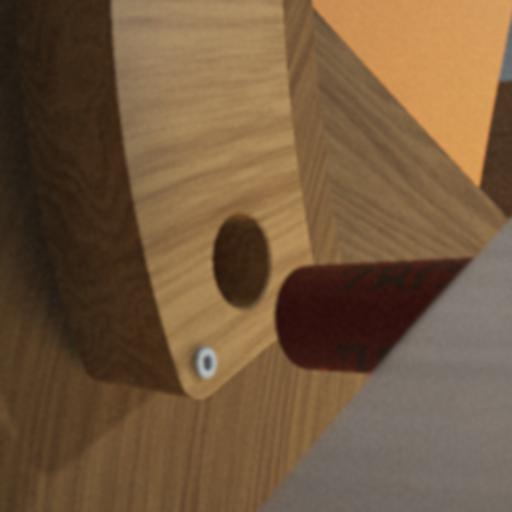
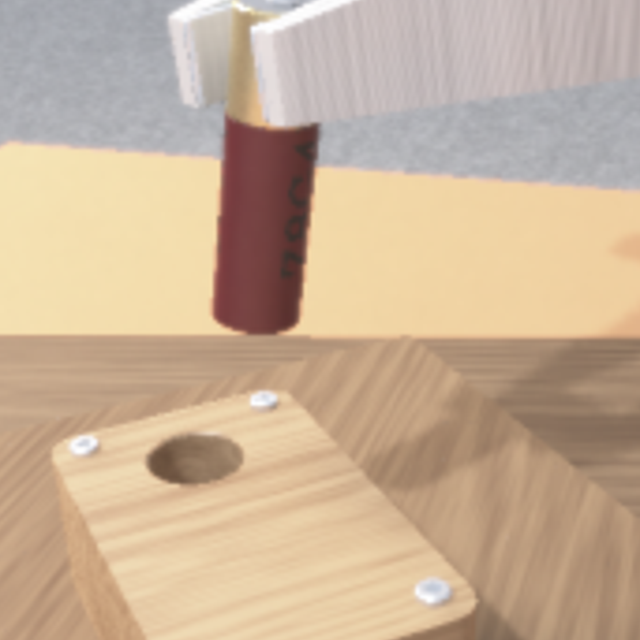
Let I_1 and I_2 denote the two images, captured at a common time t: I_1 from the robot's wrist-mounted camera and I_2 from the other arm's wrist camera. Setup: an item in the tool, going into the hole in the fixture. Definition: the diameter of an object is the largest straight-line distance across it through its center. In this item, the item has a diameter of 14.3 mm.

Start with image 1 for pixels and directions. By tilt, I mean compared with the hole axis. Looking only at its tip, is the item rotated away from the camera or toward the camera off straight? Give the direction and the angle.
Away from the camera, 8°
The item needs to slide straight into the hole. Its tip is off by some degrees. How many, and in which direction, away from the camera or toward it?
8 degrees, away from the camera.
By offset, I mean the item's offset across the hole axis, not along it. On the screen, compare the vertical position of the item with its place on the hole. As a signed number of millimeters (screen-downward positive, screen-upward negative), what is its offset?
+8.4 mm
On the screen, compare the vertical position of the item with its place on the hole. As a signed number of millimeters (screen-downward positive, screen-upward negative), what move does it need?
-8.4 mm
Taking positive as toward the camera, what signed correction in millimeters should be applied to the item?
-11.2 mm
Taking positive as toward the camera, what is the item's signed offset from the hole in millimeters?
+11.2 mm
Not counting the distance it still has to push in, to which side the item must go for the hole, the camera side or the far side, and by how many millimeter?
To the far side, 11.2 mm.
